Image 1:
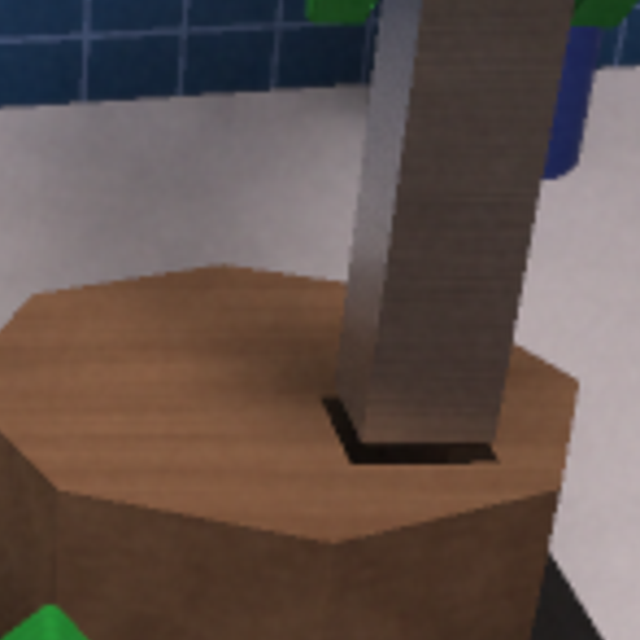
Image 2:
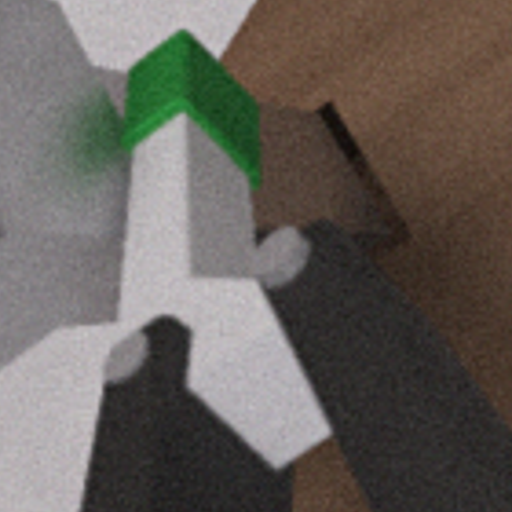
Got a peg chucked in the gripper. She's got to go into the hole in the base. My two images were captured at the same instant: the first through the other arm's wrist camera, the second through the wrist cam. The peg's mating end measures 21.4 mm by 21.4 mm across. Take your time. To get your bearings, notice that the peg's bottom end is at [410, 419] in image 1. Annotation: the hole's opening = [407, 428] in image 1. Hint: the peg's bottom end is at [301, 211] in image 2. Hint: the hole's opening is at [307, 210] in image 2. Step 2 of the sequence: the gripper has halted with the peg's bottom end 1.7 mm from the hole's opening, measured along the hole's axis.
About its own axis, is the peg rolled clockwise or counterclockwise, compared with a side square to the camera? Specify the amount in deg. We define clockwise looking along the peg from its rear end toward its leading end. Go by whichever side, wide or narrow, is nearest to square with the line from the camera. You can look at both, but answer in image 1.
Counterclockwise, 18°

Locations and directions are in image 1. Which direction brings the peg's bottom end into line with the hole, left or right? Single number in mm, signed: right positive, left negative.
-0.4

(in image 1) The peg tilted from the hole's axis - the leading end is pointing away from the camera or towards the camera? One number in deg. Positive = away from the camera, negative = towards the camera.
0
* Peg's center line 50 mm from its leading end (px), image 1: [456, 116]
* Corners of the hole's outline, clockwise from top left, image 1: [319, 396], [459, 396], [501, 463], [349, 463]
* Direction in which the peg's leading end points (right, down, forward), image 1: [-0.02, 0.86, 0.51]
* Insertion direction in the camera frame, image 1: [-0.03, 0.86, 0.51]
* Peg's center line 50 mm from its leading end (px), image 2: [145, 201]
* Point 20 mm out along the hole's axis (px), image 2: [253, 206]
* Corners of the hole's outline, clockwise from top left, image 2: [209, 186], [330, 99], [413, 235], [285, 322]
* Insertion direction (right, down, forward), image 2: [0.43, 0.18, 0.88]
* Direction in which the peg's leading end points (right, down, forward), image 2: [0.43, 0.18, 0.88]
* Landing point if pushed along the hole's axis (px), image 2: [305, 211]
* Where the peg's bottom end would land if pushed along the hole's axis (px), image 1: [409, 428]
